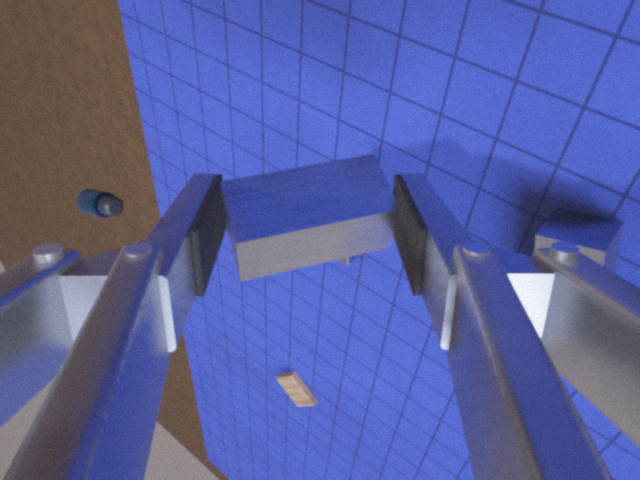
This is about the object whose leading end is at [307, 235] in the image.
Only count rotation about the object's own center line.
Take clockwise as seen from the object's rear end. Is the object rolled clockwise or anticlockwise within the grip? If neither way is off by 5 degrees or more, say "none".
Anticlockwise

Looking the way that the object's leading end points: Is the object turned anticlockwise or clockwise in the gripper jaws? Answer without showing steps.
Anticlockwise

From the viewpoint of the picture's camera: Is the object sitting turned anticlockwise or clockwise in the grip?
Anticlockwise
